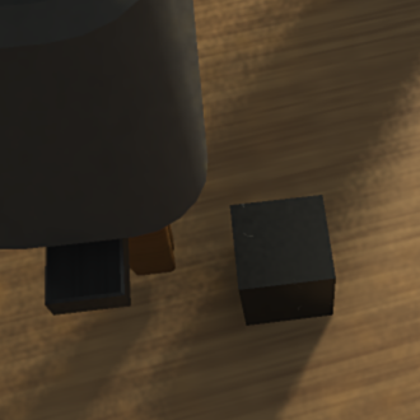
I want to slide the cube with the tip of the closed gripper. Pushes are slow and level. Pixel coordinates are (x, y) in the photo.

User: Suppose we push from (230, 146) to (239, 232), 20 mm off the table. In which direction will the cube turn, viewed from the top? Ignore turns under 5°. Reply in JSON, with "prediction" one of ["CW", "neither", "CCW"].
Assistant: {"prediction": "CCW"}

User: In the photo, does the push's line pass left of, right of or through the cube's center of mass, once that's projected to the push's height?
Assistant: Left of it

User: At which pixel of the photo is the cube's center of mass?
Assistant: (283, 262)

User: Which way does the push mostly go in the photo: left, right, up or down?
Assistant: down
